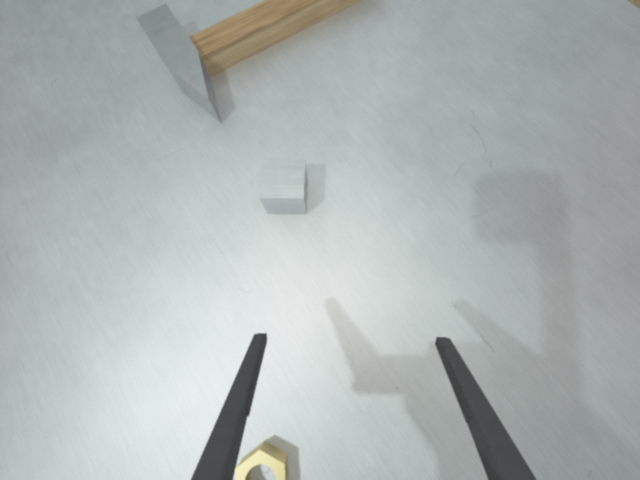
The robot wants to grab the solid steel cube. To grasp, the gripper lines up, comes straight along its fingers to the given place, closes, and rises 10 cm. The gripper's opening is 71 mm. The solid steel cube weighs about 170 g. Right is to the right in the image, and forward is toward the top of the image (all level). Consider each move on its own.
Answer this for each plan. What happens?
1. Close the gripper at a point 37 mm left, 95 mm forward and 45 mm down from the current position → It's held firmly, and lifts cleanly.
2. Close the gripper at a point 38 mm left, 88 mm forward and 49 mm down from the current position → It's held firmly, and lifts cleanly.
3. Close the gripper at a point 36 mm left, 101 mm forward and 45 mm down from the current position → It's held firmly, and lifts cleanly.
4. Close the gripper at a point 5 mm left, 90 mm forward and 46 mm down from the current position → A finger hits the solid steel cube on the way in.
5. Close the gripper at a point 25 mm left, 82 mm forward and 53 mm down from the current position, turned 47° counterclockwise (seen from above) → It slips out as the fingers close.
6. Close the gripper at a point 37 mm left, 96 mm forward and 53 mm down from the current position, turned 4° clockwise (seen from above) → It's held firmly, and lifts cleanly.
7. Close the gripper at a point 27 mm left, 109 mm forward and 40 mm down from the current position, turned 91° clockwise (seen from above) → It's held firmly, and lifts cleanly.
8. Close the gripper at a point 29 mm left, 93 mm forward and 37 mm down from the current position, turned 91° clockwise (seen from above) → It's held firmly, and lifts cleanly.
